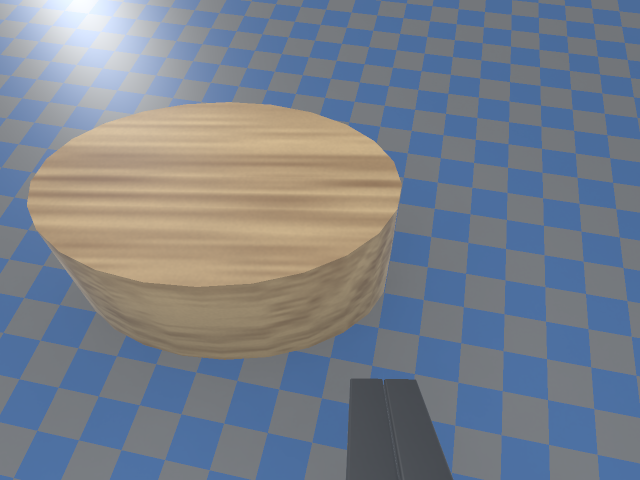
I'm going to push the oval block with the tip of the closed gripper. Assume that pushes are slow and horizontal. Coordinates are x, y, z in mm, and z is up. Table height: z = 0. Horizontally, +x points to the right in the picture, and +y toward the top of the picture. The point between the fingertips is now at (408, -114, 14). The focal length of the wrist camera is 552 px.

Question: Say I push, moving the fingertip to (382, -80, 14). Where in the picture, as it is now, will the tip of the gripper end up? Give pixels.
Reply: (259, 268)

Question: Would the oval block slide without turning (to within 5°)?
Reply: Yes.
